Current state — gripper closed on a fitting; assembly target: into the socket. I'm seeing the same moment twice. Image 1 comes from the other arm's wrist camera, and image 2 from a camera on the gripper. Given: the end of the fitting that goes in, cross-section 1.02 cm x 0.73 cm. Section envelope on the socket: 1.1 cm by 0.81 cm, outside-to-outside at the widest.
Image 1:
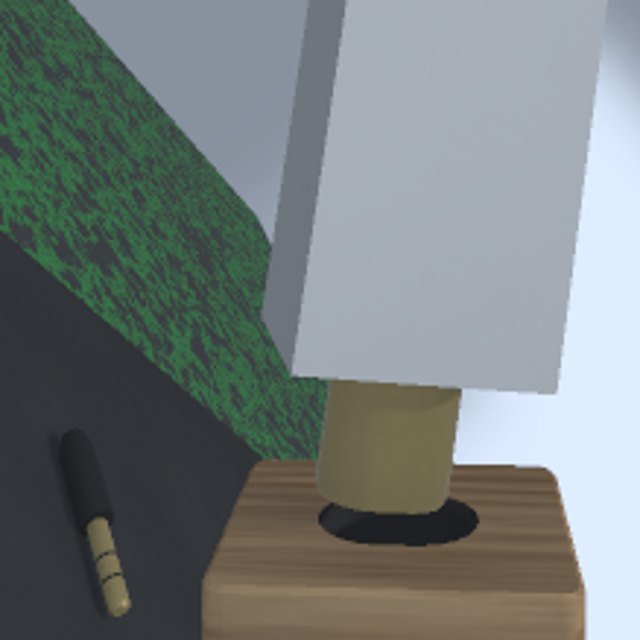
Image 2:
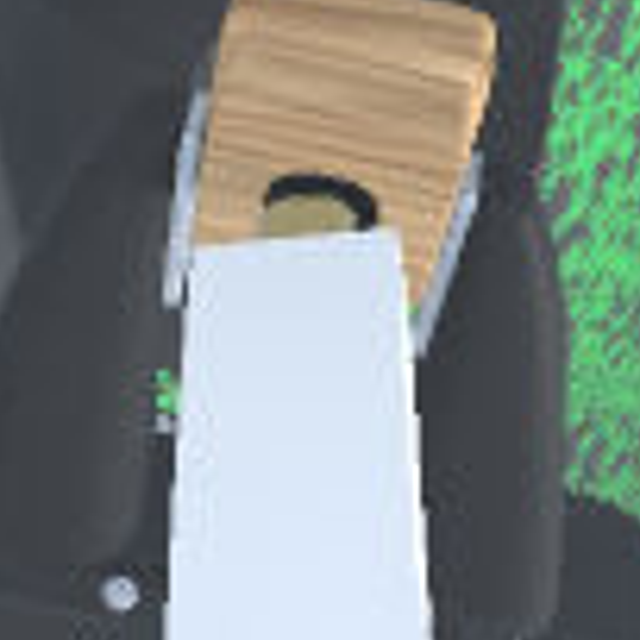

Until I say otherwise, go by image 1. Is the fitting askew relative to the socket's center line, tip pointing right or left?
Left
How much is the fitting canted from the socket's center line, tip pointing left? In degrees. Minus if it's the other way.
8
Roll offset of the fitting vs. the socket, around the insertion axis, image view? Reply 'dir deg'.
ccw 17
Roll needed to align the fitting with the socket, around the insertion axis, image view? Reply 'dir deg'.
cw 17
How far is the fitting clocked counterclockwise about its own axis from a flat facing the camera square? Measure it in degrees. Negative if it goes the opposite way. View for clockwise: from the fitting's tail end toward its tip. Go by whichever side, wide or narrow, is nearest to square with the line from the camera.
17
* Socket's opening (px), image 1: [398, 517]
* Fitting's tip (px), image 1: [380, 493]
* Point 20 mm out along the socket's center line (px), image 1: [401, 250]
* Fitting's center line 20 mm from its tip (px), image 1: [418, 226]
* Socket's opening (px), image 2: [321, 209]
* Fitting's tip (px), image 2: [305, 223]
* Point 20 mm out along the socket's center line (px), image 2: [293, 353]
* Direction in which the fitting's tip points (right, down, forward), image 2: [-0.12, -0.76, 0.64]
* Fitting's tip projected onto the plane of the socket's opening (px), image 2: [308, 210]
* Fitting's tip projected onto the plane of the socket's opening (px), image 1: [380, 520]
